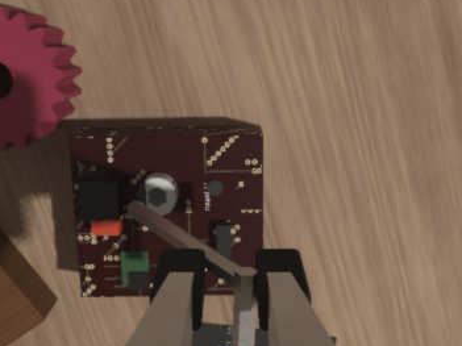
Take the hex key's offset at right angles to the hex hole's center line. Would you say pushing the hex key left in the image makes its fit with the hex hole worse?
Yes

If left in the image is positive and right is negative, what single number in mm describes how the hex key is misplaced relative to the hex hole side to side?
+5.7 mm

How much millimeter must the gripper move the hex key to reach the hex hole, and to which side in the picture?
5.7 mm to the right

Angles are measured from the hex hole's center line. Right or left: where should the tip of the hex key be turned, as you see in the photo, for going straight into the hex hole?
right

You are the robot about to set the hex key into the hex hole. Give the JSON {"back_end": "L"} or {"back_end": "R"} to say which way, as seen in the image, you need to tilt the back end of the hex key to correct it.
{"back_end": "L"}

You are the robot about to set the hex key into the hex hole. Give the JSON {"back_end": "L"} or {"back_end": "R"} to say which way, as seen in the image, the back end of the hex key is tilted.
{"back_end": "R"}

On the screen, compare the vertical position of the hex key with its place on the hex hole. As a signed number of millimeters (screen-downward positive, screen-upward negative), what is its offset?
+2.0 mm

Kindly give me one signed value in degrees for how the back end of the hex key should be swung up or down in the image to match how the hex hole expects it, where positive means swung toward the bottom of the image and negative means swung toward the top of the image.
-6°

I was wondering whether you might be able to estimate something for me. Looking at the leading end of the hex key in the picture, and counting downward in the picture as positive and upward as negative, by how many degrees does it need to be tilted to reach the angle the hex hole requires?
+6°

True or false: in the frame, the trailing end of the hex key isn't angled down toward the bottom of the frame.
False
